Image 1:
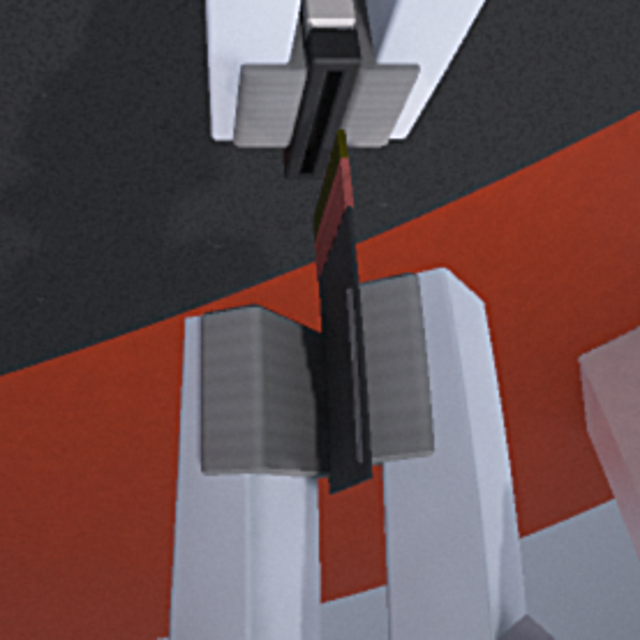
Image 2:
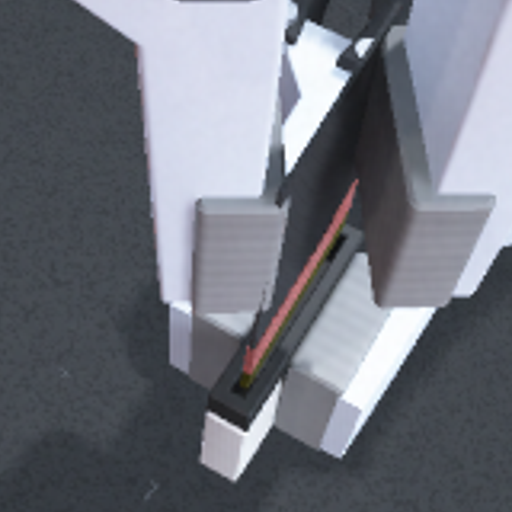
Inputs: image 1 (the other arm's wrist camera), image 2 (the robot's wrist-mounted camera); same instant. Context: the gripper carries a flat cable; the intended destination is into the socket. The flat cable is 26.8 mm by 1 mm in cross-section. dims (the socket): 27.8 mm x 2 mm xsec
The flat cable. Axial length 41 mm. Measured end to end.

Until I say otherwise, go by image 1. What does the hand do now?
Move the flat cable 2.4 mm closer to the camera. Then guide it straight in.
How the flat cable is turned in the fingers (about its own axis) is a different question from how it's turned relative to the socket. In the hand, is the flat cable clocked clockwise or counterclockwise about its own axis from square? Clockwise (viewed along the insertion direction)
clockwise
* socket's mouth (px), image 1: x=319, y=129
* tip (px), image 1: x=327, y=178
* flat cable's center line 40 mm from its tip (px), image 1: x=347, y=483
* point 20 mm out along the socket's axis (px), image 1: x=331, y=269
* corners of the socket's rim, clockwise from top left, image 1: x=327, y=71, x=343, y=71, x=312, y=175, x=299, y=175
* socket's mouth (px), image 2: x=291, y=309
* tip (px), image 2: x=295, y=301
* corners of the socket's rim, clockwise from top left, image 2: x=333, y=229, x=346, y=236, x=244, y=396, x=230, y=388
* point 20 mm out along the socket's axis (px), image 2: x=311, y=225
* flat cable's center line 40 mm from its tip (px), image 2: x=344, y=92
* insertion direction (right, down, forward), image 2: [-0.01, 0.58, 0.82]
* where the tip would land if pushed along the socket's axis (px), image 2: x=289, y=325
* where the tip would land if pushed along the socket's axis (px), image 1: x=323, y=137
